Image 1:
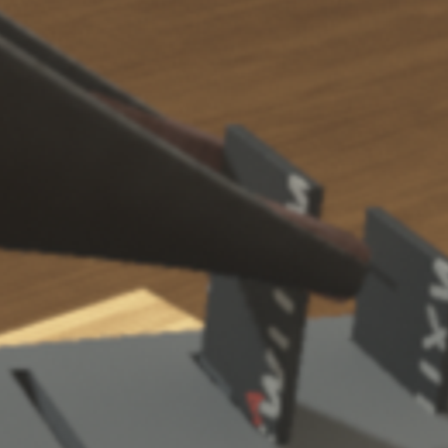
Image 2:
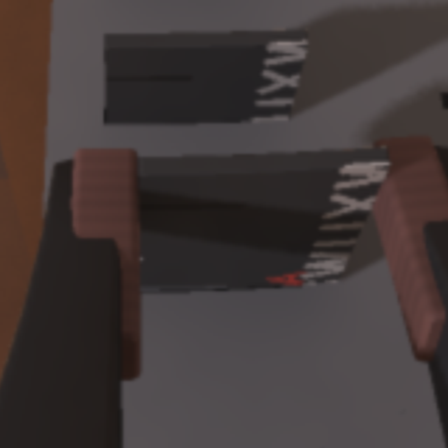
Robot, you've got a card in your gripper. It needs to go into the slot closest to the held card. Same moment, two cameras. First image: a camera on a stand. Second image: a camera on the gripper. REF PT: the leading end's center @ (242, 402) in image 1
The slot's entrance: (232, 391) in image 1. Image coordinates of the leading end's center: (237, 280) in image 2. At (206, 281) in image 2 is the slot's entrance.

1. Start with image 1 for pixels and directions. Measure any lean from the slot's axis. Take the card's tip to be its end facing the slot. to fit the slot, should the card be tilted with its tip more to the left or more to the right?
right
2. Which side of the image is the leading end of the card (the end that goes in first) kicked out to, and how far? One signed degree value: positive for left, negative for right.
2°
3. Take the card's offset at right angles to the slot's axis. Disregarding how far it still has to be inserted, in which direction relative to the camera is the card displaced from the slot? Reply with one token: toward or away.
toward
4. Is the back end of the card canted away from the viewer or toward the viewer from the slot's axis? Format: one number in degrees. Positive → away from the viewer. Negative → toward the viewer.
1
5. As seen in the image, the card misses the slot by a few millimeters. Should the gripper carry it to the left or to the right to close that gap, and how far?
To the left, 1.4 mm
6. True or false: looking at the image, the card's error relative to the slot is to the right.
True
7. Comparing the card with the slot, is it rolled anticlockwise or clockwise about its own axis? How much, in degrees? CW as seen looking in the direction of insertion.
0°
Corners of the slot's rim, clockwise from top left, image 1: (186, 353), (205, 351), (281, 432), (261, 435)
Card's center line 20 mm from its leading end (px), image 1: (261, 250)
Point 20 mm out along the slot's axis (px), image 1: (244, 242)
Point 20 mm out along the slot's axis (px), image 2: (219, 220)
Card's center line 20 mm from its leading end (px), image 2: (253, 213)
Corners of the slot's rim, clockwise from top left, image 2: (103, 273), (306, 266), (308, 285), (103, 293)
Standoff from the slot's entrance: 0.2 mm
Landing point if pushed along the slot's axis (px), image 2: (237, 281)
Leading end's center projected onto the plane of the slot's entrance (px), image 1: (242, 404)
